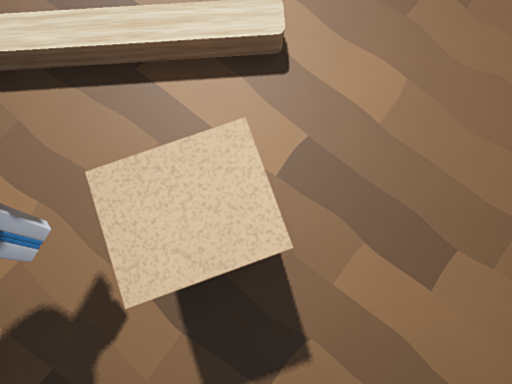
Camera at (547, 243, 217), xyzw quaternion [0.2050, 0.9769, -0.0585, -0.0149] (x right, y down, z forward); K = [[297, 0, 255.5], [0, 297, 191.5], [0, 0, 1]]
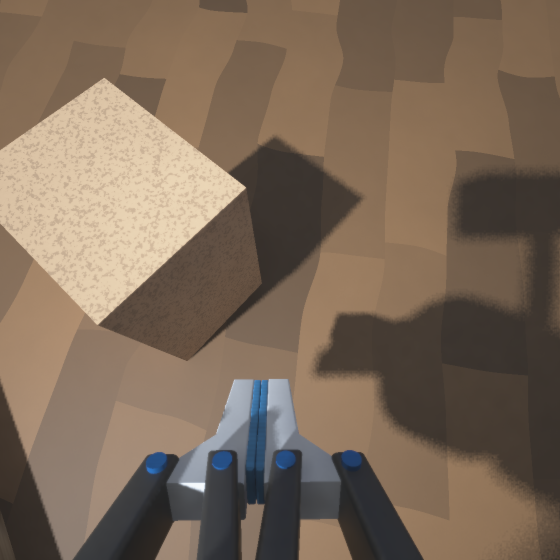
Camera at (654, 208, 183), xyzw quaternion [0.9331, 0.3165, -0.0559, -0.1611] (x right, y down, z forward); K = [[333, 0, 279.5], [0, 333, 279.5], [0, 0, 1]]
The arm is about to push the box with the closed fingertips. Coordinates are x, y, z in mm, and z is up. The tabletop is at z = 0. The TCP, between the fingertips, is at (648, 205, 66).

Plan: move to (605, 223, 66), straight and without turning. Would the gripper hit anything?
Yes

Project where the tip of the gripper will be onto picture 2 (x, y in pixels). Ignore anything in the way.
(201, 278)

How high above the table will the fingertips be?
66 mm

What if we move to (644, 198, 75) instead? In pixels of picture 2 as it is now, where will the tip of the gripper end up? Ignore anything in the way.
(232, 404)

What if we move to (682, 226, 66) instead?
(381, 407)
